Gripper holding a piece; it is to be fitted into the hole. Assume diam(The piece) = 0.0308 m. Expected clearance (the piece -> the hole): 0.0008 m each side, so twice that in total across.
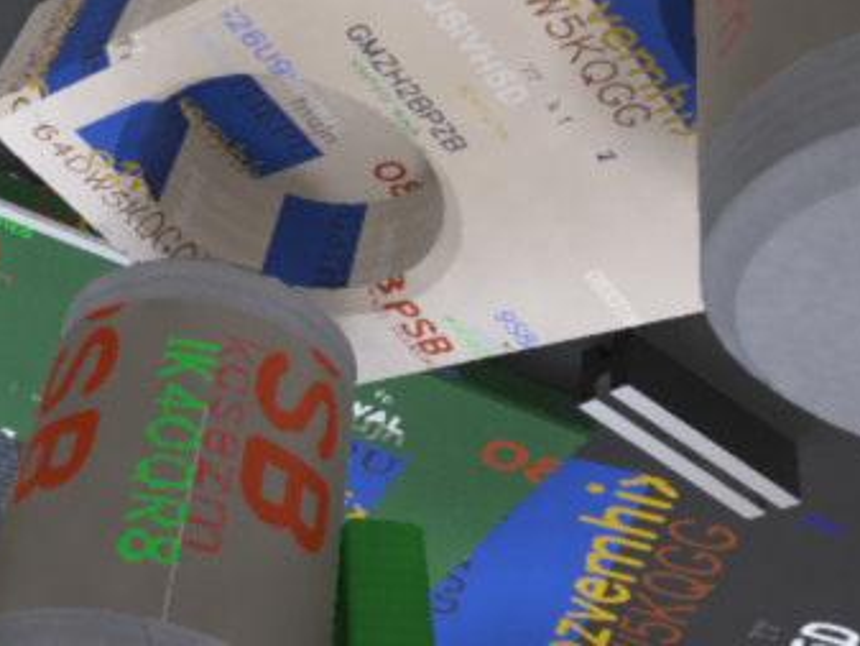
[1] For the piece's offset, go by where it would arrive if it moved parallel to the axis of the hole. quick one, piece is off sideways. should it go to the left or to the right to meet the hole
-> to the right

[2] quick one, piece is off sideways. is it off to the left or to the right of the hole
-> to the left

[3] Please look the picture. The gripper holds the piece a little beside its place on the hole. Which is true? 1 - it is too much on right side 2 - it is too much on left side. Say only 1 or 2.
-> 2

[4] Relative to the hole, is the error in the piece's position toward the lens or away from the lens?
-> Away from the lens

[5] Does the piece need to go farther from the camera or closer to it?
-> Closer to the camera, by 14.2 mm.

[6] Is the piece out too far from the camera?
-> Yes

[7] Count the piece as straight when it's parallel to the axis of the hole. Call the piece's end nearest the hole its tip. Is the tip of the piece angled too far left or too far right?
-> Too far left

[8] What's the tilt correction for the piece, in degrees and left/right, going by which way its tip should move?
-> 6° right

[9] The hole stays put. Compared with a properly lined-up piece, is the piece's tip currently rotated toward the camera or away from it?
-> The tip is rotated 2° away from the camera.

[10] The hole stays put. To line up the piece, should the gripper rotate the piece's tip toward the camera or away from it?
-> Rotate the tip 2° toward the camera.
